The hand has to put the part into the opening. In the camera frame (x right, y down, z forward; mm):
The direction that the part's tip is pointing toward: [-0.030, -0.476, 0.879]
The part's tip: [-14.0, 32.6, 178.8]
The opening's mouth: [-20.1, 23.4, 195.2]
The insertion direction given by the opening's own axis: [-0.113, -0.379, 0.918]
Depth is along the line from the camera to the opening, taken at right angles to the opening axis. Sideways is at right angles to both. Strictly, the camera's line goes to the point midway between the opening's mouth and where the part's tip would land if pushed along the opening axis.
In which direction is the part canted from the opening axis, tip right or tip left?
right

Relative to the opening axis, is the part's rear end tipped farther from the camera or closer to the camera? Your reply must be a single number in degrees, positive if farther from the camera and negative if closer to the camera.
6

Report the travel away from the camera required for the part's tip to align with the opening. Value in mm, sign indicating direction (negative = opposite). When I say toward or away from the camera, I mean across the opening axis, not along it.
-2.3

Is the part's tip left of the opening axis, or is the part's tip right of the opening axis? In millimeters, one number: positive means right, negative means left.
4.0
